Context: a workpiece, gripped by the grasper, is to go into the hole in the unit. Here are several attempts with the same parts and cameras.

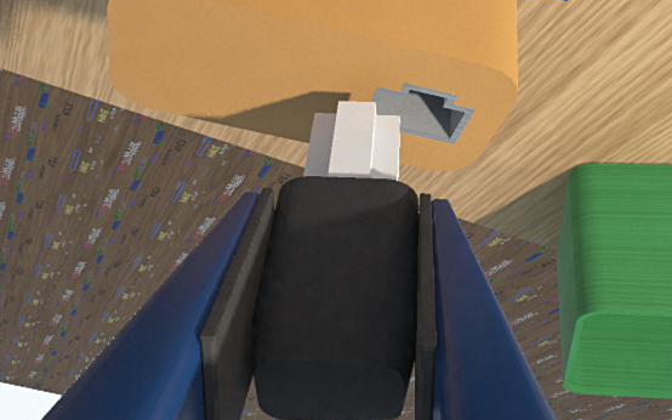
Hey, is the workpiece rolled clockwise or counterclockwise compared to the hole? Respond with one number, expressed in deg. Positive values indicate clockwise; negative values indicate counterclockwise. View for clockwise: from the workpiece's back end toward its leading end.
-15

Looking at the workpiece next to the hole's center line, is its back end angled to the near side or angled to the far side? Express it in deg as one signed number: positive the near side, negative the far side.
14

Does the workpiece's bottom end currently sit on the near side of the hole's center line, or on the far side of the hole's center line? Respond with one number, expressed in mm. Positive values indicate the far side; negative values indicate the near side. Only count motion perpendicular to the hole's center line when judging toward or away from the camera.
-1.6

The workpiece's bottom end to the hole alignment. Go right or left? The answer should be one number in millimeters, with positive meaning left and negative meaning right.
-8.1
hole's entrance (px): [417, 116]
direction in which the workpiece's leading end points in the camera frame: [0.03, -0.60, 0.80]

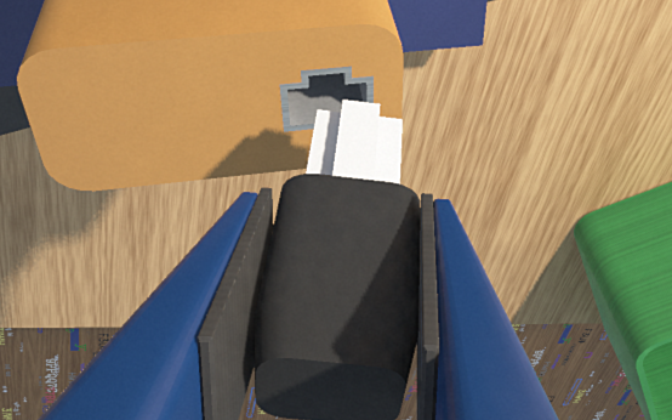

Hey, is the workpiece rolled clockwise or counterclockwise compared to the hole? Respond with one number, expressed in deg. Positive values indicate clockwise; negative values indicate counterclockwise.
6

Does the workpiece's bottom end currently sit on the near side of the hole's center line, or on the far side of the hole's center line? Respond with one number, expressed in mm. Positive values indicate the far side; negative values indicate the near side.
-4.9

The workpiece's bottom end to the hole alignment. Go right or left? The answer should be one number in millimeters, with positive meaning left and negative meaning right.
3.6
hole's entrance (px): [328, 104]
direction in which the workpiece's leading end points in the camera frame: [0.03, -0.60, 0.80]

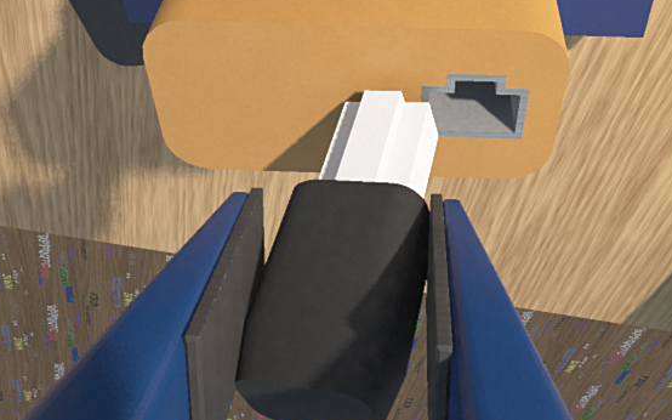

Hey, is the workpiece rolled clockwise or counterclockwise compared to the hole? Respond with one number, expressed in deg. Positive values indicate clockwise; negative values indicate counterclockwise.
-13

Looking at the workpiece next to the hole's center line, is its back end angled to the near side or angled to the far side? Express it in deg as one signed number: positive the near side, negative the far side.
-7

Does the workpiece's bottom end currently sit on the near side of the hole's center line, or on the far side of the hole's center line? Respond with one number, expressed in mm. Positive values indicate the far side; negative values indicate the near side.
-0.6

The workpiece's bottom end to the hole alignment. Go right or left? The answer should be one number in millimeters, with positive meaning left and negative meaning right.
-10.9
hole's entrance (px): [473, 113]
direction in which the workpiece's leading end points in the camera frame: [0.22, -0.72, 0.66]

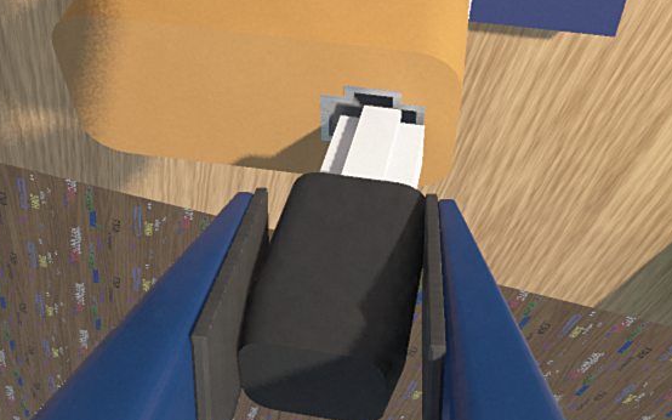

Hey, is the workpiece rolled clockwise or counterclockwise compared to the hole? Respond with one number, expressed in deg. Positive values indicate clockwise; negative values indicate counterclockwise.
-2

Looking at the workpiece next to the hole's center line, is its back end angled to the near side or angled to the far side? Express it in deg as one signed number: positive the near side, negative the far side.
9

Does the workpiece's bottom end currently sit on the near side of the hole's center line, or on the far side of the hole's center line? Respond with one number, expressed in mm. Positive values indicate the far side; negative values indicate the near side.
1.4

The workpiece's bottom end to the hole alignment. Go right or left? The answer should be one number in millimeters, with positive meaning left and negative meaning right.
1.8
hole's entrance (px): [371, 123]
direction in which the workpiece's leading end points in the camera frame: [0.16, -0.55, 0.82]

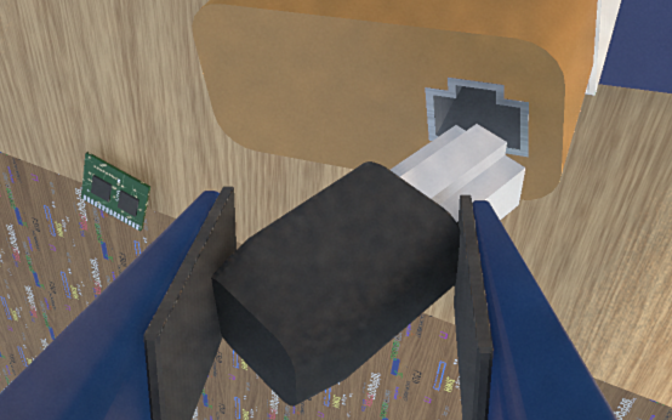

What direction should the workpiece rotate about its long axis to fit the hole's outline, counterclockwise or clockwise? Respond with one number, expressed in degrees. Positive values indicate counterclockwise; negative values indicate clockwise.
7

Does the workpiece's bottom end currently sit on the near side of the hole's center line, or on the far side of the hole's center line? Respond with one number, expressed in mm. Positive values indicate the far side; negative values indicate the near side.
1.9

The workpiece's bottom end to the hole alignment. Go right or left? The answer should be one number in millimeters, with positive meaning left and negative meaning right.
3.6
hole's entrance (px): [476, 122]
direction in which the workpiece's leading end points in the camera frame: [0.70, -0.41, 0.59]

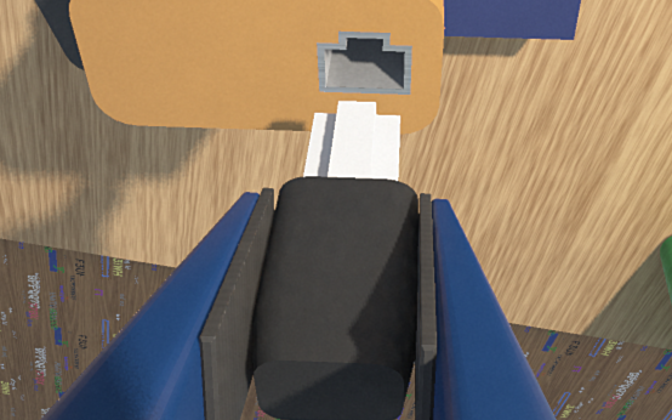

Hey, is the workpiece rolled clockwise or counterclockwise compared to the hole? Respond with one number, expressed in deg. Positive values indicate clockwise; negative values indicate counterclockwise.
0

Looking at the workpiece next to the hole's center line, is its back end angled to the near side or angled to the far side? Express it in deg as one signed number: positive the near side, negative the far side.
0

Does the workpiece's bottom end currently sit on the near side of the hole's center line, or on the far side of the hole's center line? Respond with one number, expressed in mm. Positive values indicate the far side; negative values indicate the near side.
0.0

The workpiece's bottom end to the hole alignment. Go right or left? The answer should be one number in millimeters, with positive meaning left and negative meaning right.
0.0
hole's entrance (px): [364, 69]
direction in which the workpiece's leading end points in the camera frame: [0.03, -0.60, 0.80]

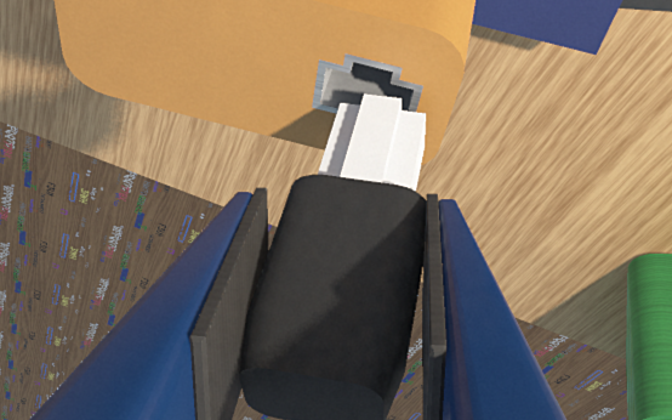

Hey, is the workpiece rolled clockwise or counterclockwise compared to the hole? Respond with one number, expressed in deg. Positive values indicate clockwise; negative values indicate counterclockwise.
-10

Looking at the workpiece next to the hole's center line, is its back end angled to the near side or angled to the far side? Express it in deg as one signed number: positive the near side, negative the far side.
0

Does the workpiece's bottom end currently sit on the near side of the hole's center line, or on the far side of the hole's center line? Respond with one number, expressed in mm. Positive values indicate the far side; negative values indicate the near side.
2.1

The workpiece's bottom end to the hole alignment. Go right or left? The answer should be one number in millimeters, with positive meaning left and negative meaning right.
3.3
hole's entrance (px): [366, 96]
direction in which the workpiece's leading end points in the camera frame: [0.17, -0.66, 0.73]

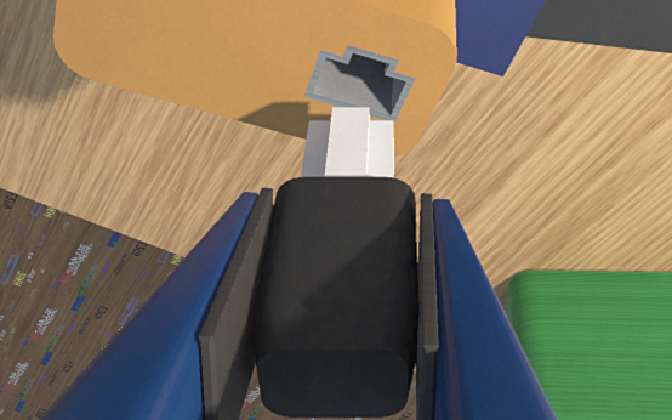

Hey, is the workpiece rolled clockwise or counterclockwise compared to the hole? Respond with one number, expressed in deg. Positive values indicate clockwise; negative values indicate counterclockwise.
-19

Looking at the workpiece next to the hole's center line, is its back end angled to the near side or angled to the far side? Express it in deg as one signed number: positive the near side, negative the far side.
6

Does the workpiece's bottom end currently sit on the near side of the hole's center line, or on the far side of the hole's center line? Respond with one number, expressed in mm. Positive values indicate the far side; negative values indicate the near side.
1.9

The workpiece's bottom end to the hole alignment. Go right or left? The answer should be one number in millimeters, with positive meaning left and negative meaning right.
-0.1
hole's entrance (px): [359, 87]
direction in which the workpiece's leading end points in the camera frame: [0.00, -0.55, 0.84]
